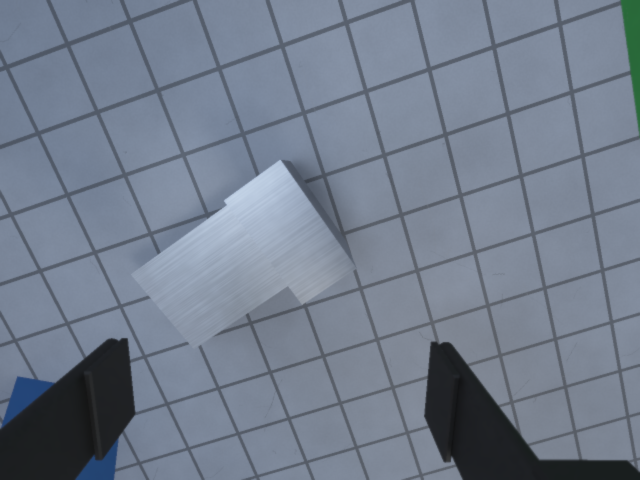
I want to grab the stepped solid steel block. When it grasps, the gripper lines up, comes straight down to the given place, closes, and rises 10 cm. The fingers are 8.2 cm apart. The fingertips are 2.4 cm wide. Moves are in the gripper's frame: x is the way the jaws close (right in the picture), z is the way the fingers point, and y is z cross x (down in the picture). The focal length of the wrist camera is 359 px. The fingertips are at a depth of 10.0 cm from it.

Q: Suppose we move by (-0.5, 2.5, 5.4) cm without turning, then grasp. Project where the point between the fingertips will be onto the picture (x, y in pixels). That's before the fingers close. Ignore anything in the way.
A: (282, 357)

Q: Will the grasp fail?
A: Yes.

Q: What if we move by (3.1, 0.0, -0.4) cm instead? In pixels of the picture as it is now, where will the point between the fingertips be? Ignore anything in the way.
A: (393, 386)

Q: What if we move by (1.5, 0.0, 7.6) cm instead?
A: (327, 287)
